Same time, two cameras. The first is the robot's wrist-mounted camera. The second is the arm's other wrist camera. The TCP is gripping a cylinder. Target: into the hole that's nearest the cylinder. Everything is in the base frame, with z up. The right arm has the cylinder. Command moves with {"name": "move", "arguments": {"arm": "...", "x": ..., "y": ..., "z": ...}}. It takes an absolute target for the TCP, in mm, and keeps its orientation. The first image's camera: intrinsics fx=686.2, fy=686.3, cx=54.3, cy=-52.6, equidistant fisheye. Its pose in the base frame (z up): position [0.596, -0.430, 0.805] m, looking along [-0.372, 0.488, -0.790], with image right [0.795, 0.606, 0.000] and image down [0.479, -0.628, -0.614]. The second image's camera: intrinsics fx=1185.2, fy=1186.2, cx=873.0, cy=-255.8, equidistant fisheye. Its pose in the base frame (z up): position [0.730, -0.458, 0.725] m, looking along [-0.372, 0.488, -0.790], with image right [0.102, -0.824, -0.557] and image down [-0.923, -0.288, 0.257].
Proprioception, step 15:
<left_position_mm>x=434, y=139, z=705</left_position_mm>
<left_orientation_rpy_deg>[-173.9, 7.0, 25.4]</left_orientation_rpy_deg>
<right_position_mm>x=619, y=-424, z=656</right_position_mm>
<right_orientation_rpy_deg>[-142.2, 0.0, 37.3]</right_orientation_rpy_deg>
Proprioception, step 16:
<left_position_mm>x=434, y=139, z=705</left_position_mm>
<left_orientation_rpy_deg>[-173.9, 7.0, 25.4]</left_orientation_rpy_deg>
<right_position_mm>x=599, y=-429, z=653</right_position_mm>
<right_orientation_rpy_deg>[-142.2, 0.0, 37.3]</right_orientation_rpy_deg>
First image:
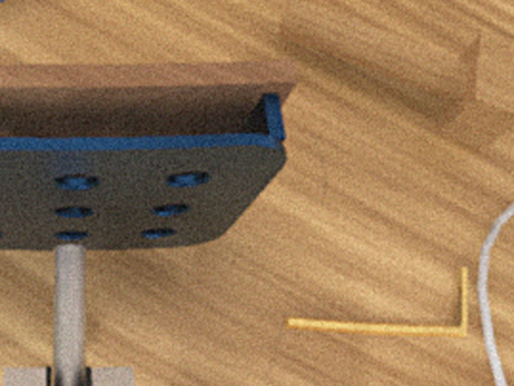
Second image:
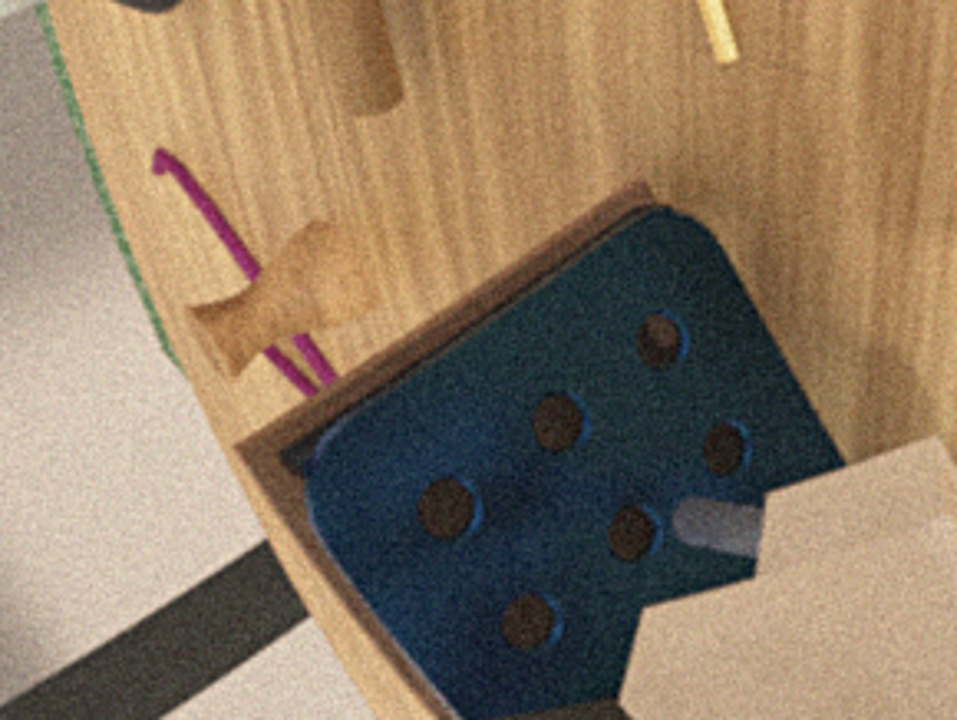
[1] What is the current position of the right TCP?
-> x=599, y=-429, z=653

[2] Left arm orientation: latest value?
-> [-173.9, 7.0, 25.4]

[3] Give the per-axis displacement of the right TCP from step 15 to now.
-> x=-20, y=-5, z=-3

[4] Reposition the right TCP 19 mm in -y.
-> {"name": "move", "arguments": {"arm": "right", "x": 599, "y": -448, "z": 653}}
